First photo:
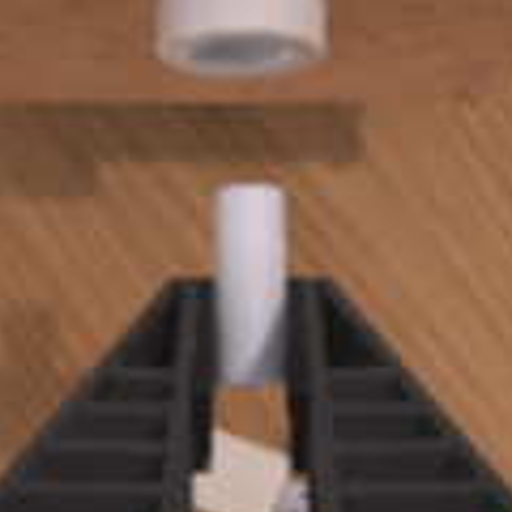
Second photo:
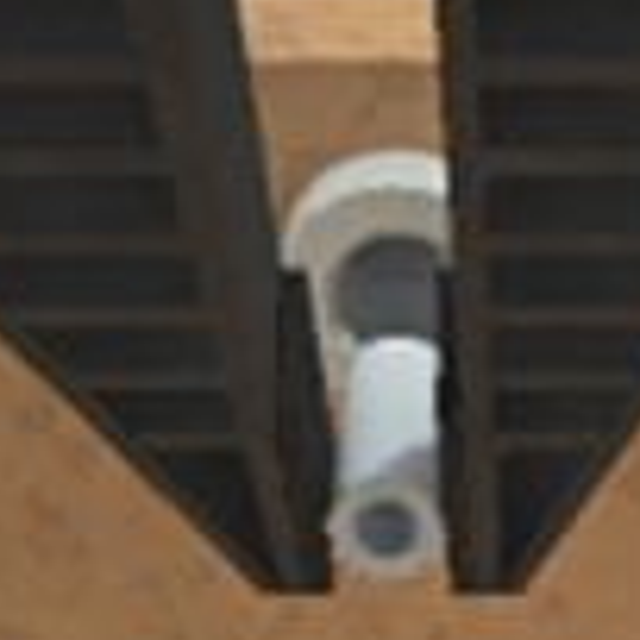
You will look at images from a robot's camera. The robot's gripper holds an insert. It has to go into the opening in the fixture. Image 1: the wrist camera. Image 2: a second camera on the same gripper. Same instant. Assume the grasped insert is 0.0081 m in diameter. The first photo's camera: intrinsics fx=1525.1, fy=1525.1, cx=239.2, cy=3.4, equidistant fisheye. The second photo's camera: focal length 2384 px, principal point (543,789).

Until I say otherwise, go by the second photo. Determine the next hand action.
Shift the insert 1 mm left. Then guide it straight in.
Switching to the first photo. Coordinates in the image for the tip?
(249,192)
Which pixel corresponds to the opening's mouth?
(240,55)
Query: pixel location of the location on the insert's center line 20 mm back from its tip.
(250,364)
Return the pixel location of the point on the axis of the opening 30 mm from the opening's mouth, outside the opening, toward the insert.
(240,307)
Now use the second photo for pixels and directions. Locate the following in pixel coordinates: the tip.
(399,387)
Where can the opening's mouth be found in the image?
(396,300)
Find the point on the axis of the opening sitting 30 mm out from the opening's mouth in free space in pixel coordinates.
(375,469)
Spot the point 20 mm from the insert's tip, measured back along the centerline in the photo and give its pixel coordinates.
(387,512)
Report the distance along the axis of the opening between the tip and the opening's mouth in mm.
17 mm
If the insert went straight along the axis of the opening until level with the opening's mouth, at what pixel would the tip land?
(409,299)
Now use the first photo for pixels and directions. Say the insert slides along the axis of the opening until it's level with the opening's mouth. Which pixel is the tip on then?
(249,55)
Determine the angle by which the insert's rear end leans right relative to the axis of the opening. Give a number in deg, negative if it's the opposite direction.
1
